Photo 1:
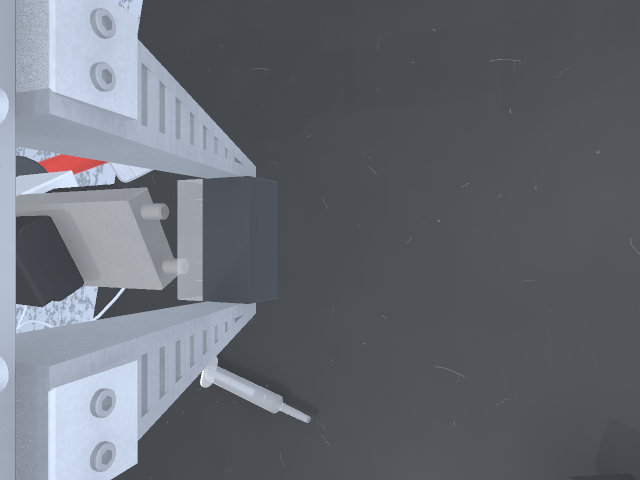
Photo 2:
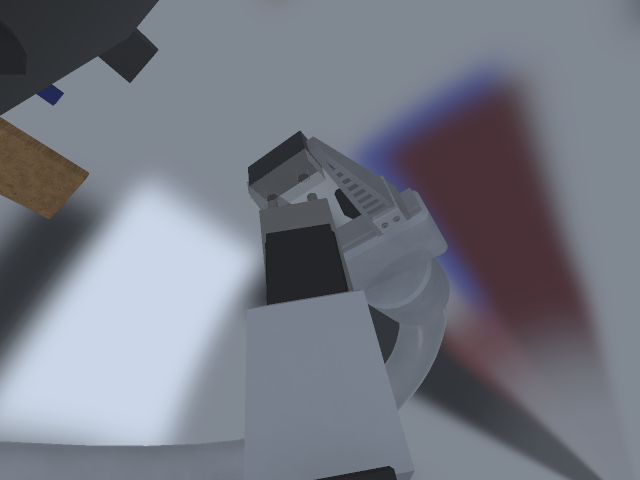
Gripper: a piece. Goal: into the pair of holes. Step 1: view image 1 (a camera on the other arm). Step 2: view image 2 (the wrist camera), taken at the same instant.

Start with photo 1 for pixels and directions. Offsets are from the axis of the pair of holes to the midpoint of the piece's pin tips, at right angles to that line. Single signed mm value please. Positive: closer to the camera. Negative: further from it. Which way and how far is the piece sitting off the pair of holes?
2.1
